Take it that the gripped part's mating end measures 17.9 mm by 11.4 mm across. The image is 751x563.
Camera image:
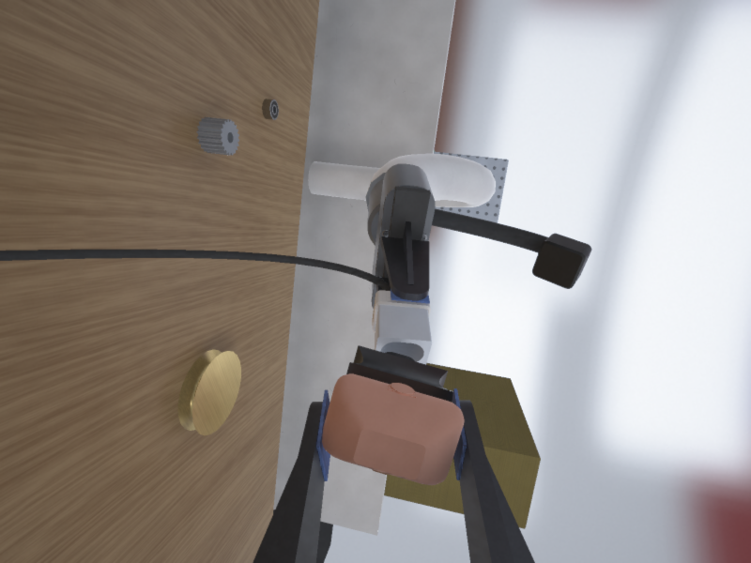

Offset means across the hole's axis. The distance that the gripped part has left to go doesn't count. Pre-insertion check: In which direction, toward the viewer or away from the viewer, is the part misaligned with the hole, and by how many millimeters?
Toward the viewer, 4.1 mm
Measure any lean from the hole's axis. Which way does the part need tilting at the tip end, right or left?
Left
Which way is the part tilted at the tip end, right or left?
Right
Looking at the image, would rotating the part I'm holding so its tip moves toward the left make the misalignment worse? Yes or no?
No
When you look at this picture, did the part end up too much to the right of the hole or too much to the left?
left
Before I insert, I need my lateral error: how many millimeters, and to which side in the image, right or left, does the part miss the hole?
2.5 mm, left
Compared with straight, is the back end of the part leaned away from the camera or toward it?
Toward the camera
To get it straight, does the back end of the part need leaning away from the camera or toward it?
Away from the camera
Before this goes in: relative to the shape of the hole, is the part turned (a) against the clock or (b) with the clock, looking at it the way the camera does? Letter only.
b
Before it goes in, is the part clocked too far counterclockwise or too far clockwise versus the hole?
clockwise
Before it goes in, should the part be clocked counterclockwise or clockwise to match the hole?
counterclockwise
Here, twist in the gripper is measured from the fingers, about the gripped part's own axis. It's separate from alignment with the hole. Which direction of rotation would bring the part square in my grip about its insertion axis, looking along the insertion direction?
Counterclockwise
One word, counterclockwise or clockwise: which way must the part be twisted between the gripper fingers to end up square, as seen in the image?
counterclockwise
